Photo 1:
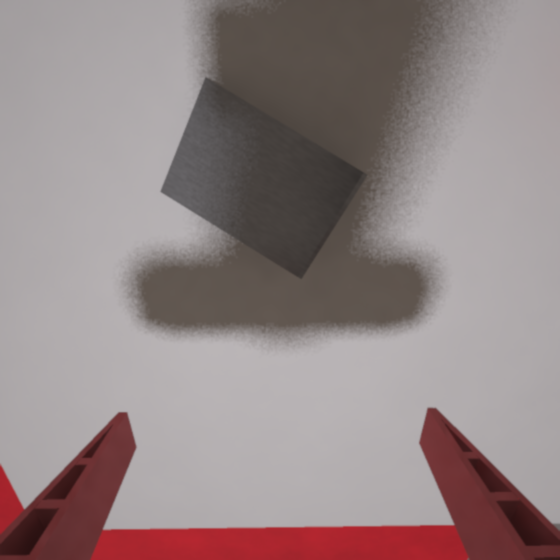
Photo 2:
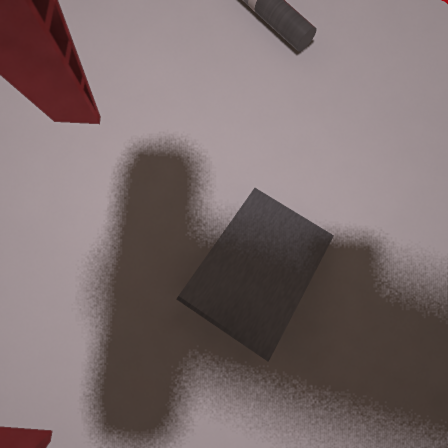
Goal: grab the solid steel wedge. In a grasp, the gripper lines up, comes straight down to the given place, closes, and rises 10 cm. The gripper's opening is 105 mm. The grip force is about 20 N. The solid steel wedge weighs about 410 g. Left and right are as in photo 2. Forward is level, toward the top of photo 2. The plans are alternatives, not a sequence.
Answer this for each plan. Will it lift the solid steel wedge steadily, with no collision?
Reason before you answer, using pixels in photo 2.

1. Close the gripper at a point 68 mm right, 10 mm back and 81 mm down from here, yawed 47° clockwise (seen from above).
Open fingertips: [168, 351] and [308, 235]
Their height above the table: -7 mm
Way in: a finger hits the solid steel wedge at [323, 243].
Answer: No.

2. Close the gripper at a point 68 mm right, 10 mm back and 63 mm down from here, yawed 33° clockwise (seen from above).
Open fingertips: [181, 378] and [297, 213]
Their height above the table: 12 mm
Way in: clear.
The fingers overlap it by 11 mm from their tips.
They meet a corner or a slope.
That's too steep for friction to hold.
Answer: No.
